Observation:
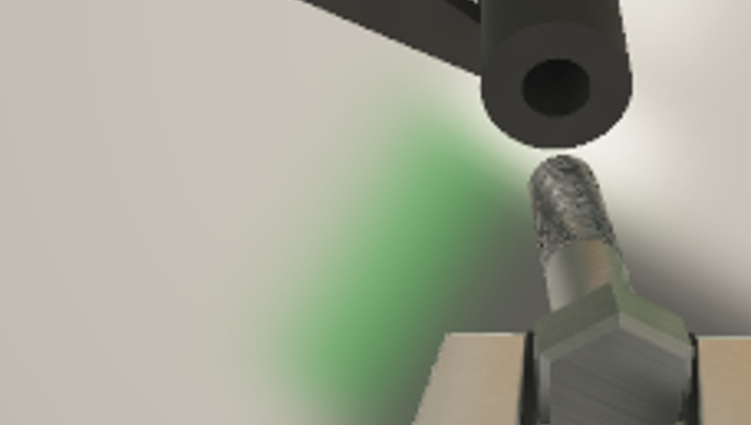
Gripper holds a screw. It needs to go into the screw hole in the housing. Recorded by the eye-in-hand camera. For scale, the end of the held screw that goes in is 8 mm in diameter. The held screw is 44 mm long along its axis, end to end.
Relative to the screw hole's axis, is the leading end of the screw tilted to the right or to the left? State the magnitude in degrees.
left, 4°
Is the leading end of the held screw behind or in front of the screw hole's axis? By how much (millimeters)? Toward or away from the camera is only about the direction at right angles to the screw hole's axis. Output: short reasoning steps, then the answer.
Leading end at x=562, y=185, screw hole at x=556, y=88
Gap along the axis ≈ 14.4 mm
Pushed straight in, it lands at x=556, y=114
Its miss has a component of 25.8 px away from the viewer
Scale that way ≈ 6.76 px/mm
Offset = 25.8 / 6.76 = 3.8 mm
So: behind, 3.8 mm
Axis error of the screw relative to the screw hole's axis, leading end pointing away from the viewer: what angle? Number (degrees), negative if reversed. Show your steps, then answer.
If it were straight, the screw would be seen about 38° from end-on
It's seen about 24° from end-on
Its rear end leans 38 - 24 = 14° toward the viewer, so its leading end points away from the viewer
So: 14
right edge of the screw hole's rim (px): x=591, y=85
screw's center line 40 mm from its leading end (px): x=610, y=368
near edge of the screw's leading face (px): x=559, y=154
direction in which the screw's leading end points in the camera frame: [-0.12, -0.25, 0.96]
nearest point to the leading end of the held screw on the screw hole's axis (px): x=562, y=158
